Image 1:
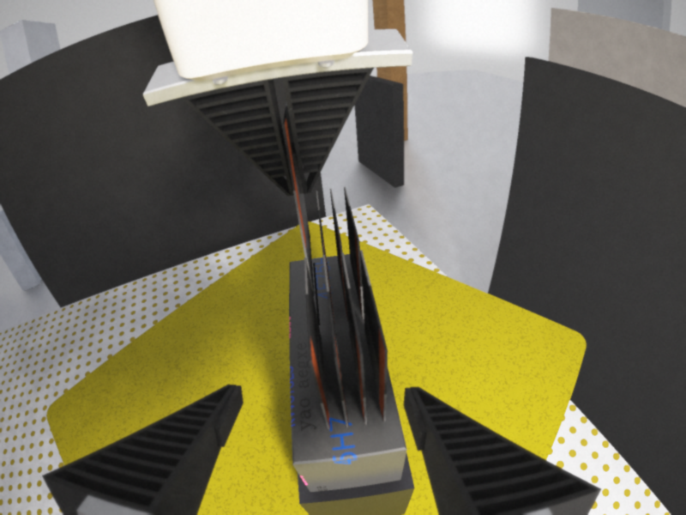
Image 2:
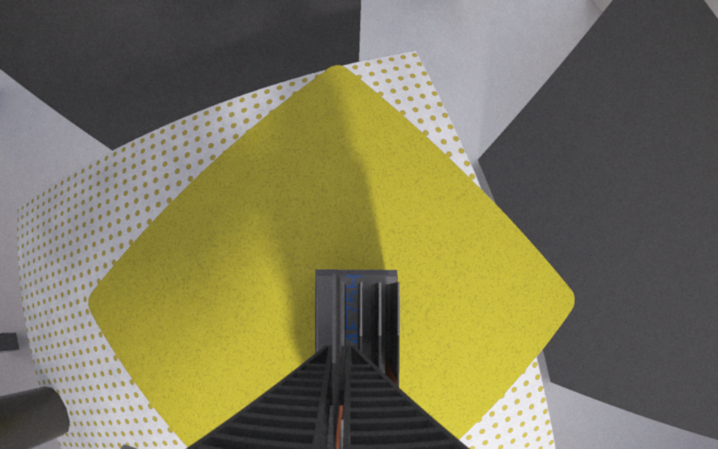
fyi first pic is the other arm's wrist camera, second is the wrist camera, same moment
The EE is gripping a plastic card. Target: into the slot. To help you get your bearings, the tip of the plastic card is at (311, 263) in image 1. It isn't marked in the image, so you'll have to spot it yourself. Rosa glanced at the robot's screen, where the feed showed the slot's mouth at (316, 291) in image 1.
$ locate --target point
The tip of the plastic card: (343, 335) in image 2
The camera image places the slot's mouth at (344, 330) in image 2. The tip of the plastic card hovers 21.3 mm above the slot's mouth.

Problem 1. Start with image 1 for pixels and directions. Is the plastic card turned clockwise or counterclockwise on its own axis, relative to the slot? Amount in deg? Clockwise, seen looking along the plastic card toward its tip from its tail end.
0°
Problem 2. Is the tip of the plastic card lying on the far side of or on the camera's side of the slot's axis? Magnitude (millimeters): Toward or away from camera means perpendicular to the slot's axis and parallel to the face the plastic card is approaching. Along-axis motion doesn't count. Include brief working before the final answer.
Tip at (311, 263), slot at (316, 291)
Gap along the axis ≈ 21.3 mm
Pushed straight in, it lands at (316, 291)
Its miss has a component of 0.1 px away from the camera
Scale that way ≈ 1.15 px/mm
Offset = 0.1 / 1.15 = 0.1 mm
Final answer: Far side, 0.1 mm
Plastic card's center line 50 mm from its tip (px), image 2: (339, 353)
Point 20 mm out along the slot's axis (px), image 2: (343, 335)
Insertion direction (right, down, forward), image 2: [-0.02, 0.20, 0.98]
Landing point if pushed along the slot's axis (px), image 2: (344, 330)
